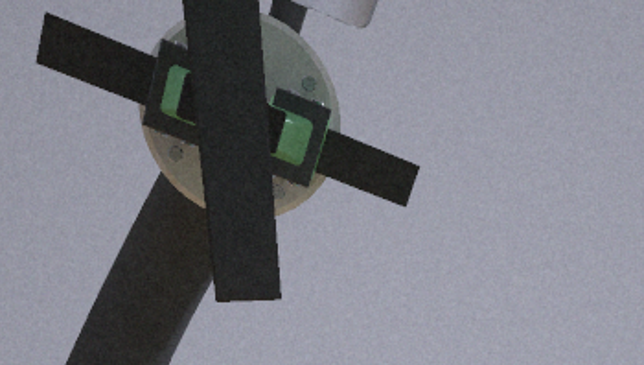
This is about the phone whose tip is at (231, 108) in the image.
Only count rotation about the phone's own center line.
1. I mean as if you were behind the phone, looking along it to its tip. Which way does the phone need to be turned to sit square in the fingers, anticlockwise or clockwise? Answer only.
anticlockwise
